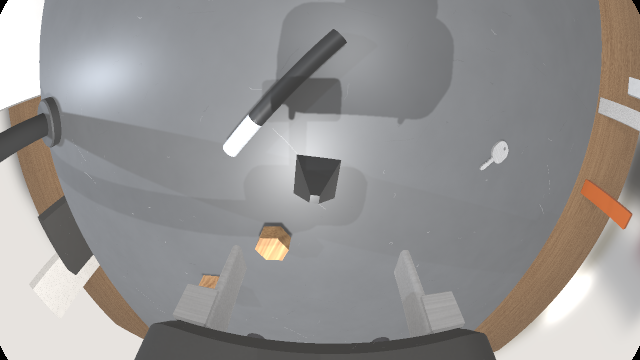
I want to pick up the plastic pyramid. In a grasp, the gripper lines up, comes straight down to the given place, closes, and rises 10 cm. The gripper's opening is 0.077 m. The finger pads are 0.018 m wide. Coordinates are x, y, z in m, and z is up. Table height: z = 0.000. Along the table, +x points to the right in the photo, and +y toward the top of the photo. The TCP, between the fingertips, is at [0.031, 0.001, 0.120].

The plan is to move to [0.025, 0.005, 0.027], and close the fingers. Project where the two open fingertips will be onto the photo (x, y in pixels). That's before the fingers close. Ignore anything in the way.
[270, 172] and [361, 174]

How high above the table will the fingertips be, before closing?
0.027 m

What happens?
It slips out as the fingers close.
